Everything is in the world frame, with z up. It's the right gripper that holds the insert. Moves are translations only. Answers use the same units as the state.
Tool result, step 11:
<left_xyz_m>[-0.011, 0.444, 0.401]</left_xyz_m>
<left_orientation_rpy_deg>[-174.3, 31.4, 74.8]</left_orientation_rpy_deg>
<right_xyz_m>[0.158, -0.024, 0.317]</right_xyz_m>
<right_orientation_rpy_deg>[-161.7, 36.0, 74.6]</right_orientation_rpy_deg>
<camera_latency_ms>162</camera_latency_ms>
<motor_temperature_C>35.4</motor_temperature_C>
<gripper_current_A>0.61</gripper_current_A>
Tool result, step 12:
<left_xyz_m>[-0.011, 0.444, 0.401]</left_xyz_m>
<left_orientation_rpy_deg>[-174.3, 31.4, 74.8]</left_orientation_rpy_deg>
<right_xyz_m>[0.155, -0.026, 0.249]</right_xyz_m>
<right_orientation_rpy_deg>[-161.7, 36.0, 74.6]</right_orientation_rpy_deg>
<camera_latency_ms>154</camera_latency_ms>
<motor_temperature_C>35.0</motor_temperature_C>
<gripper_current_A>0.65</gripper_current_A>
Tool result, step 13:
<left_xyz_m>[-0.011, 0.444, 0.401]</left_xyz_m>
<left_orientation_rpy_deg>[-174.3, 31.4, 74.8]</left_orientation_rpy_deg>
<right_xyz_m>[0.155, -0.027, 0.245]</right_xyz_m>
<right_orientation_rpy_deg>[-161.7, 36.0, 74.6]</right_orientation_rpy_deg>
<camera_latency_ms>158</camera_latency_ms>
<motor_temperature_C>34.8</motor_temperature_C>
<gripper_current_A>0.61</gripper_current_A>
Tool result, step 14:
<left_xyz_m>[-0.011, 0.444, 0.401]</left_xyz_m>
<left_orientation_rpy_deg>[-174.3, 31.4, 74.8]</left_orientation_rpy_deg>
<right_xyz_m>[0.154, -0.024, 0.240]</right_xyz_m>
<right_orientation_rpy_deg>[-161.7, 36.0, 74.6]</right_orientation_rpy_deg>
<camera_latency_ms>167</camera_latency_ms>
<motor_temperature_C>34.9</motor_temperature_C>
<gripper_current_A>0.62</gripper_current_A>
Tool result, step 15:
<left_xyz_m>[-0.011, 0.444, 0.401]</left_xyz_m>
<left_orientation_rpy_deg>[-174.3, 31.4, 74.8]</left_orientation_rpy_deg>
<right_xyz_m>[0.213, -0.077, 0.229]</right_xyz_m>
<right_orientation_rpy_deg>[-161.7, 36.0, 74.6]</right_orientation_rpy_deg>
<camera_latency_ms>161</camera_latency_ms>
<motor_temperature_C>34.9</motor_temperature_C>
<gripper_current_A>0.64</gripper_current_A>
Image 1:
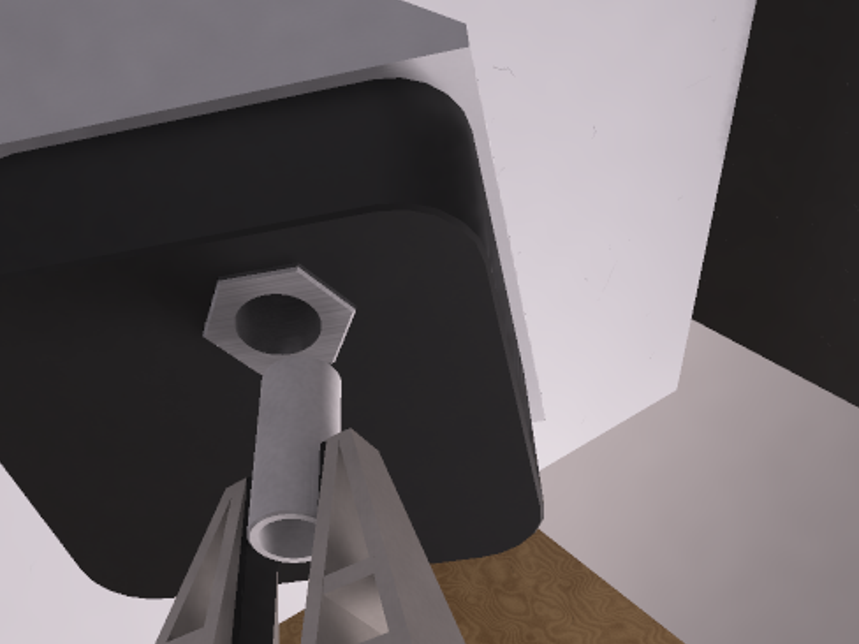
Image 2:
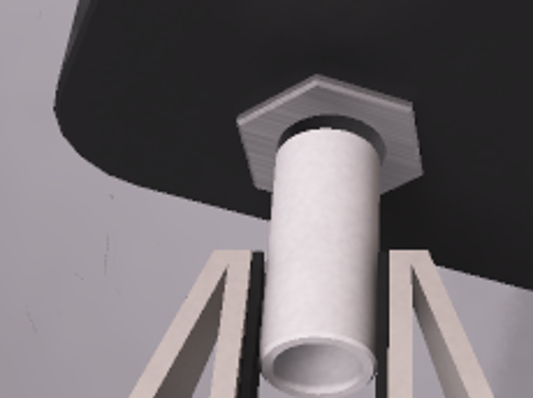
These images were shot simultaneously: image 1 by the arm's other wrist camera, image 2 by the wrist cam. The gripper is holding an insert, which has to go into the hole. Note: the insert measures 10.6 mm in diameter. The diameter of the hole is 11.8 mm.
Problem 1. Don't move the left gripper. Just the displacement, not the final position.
[0.000, 0.000, 0.000]
